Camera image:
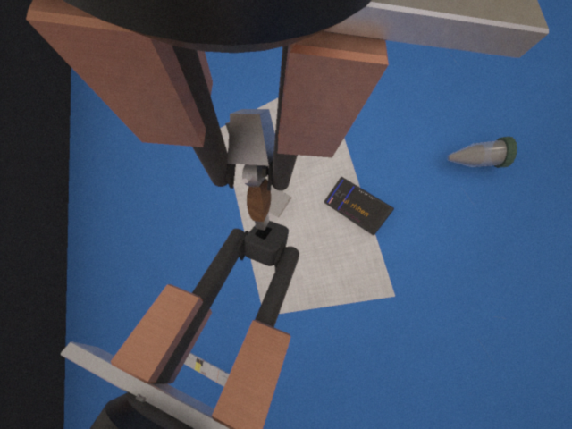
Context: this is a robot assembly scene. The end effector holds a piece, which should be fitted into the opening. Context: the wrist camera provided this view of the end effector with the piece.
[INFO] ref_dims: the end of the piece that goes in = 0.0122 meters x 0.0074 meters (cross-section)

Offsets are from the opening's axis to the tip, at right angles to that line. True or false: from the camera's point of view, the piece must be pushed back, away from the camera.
False
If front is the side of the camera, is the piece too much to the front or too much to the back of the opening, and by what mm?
Too much to the back, 3.8 mm.
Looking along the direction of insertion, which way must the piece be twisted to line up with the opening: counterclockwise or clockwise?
clockwise
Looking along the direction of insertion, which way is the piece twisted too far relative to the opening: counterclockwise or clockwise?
counterclockwise
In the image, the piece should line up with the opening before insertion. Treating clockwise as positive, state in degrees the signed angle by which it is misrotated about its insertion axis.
-10°
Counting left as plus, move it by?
-1.1 mm
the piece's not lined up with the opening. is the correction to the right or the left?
to the right
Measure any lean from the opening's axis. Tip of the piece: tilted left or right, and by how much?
Right by 8°
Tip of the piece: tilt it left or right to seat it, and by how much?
Left by 8°
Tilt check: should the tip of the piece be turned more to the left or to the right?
left
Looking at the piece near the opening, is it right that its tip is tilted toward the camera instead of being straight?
Yes
